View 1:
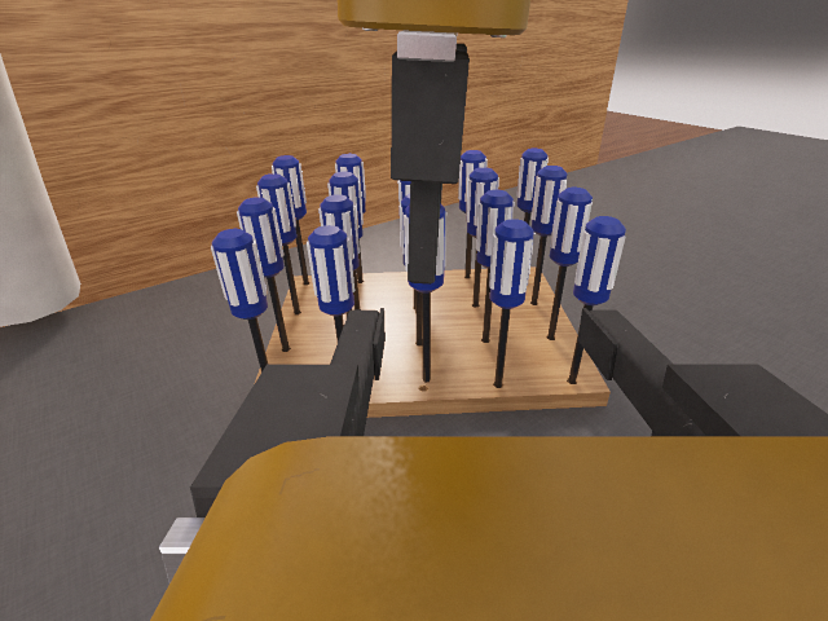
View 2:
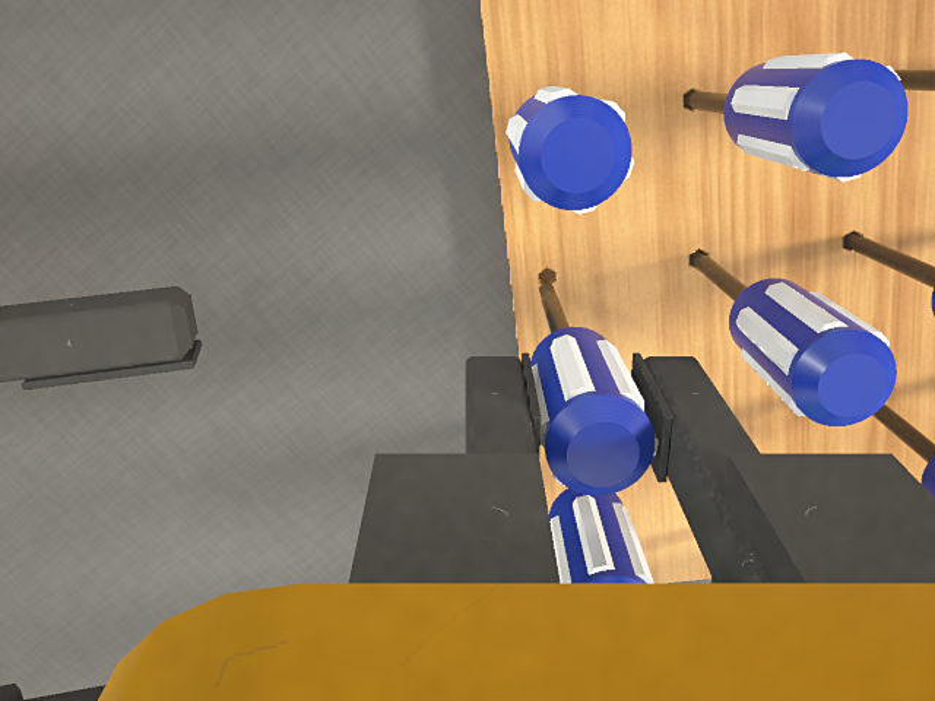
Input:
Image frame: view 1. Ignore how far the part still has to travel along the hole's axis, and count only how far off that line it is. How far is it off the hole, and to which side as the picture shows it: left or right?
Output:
1.7 mm to the right
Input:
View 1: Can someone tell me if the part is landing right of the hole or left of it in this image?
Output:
It's landing right of it.
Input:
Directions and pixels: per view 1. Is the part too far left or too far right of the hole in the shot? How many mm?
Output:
Right, 1.7 mm
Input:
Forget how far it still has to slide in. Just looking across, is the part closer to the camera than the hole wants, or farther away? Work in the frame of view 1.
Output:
closer
